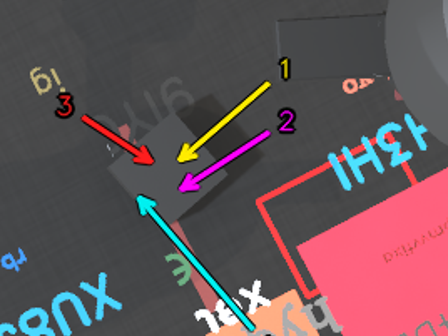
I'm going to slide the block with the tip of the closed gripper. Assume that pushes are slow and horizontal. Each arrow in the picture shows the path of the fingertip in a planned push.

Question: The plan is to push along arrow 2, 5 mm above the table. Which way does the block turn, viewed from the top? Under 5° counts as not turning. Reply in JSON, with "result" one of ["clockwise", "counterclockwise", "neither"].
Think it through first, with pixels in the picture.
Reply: The push goes from (267, 133) to (182, 188).
In the picture, it goes mostly left.
The center of mass is at (166, 171).
The push's line passes below the center of mass.
Pushing left, below the center of mass, turns it clockwise.
Answer: {"result": "clockwise"}
